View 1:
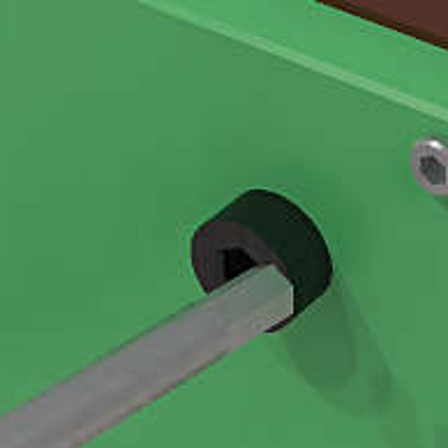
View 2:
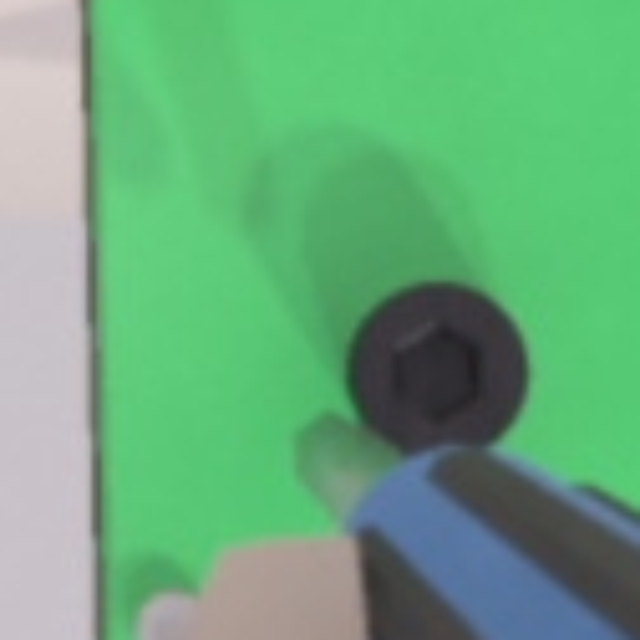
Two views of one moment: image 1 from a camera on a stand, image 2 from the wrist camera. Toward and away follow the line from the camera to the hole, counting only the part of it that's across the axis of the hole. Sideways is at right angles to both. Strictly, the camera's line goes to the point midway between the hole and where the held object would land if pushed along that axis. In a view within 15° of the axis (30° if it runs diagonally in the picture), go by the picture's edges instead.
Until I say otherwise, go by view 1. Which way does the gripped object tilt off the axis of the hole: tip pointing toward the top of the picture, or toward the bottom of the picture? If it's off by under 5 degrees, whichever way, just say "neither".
down
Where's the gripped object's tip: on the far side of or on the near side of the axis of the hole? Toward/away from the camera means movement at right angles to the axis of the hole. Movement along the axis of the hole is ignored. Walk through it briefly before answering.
Tip at x=275, y=288, hole at x=241, y=277
Gap along the axis ≈ 5.3 mm
Pushed straight in, it lands at x=306, y=262
Its miss has a component of 58.9 px to the near side
Scale that way ≈ 5.99 px/mm
Offset = 58.9 / 5.99 = 9.8 mm
Answer: near side
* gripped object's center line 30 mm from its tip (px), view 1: x=54, y=422
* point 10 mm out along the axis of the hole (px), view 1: x=181, y=326
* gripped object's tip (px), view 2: x=329, y=451
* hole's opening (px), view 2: x=439, y=372
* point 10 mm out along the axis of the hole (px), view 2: x=448, y=370
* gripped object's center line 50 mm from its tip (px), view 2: x=424, y=543
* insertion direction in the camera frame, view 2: [0.01, 0.07, 1.00]
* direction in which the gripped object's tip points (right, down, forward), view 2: [-0.07, -0.01, 1.00]
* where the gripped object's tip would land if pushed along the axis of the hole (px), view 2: x=327, y=450
